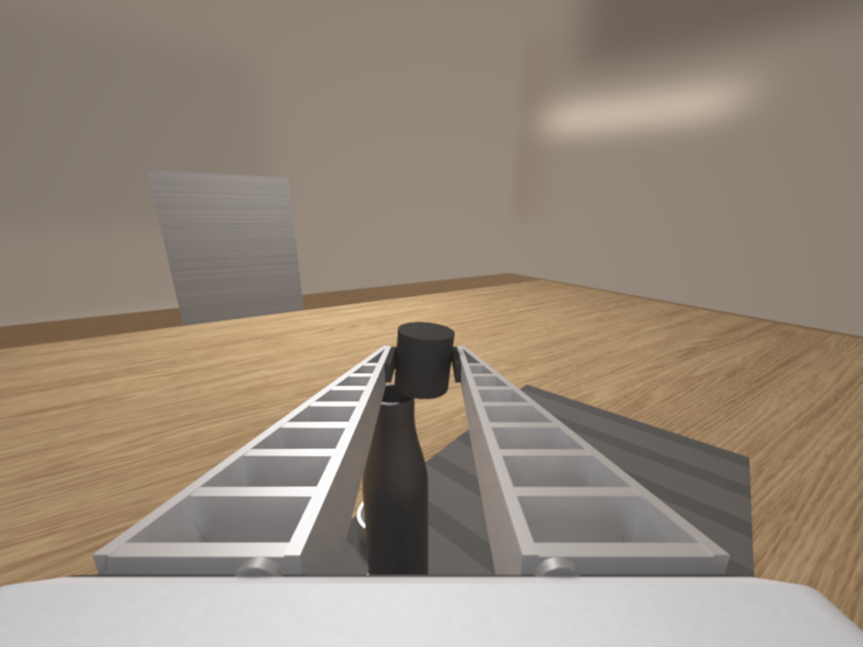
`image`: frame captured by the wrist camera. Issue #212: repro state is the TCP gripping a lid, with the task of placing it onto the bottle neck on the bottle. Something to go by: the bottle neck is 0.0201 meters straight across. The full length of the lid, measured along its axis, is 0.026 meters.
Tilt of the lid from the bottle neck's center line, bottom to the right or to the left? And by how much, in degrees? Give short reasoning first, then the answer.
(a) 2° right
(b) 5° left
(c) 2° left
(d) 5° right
Bottom at [421, 386]
20 mm back along its center line: [425, 344]
If it were straight, that would be at [420, 344]
The difference has a component of 4.1 px to the right
At about 2.32 px/mm, that's 4.1 / 2.32 = 1.8 mm
Its upper end leans asin(1.8 / 20) = 5° that way, so its bottom points to the left
Answer: b
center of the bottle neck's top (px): [392, 393]
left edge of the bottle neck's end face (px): [370, 394]
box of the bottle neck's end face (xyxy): [370, 383, 413, 404]
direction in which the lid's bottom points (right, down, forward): [-0.09, 0.95, 0.30]
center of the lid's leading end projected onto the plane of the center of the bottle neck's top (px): [421, 393]
